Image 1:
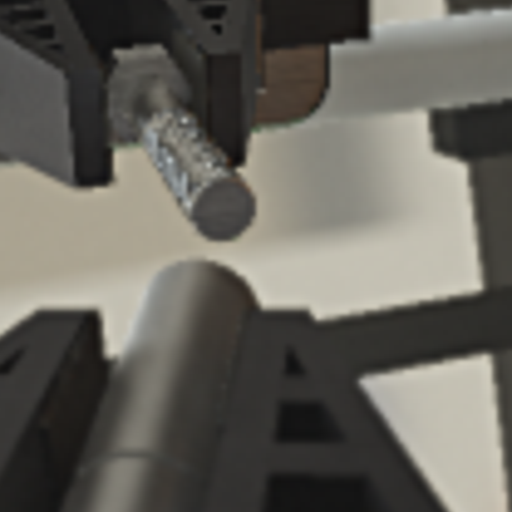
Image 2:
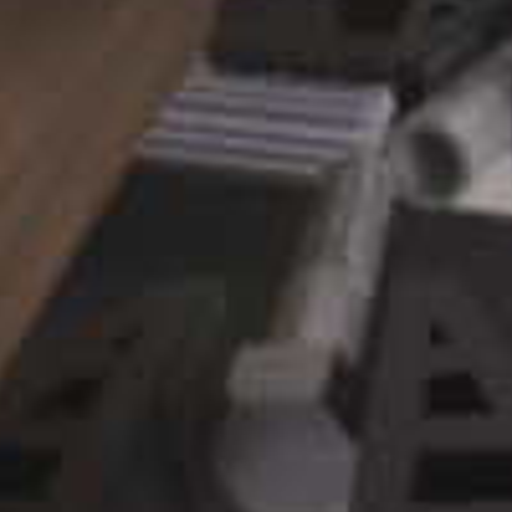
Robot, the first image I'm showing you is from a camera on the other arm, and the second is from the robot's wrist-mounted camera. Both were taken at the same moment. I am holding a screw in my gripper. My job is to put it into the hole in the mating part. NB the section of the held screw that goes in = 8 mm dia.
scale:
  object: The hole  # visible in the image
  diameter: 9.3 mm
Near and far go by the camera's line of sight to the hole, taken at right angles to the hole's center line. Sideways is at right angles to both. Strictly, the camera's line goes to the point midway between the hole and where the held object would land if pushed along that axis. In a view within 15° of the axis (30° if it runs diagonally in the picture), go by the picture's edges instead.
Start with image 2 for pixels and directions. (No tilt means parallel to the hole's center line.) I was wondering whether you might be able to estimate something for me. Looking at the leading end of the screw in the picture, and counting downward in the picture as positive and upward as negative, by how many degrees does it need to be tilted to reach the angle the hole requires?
+14°
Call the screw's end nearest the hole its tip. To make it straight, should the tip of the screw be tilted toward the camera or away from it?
The tip should be tilted 16° toward the camera.
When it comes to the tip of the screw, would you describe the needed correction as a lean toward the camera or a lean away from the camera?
Toward
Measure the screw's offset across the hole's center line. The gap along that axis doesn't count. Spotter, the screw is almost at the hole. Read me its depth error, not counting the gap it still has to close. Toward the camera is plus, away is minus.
+2 mm
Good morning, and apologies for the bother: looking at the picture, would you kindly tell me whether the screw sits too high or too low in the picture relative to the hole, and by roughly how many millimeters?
Too high, by 3 mm
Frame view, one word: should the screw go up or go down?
down
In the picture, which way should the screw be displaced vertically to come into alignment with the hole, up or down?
Down
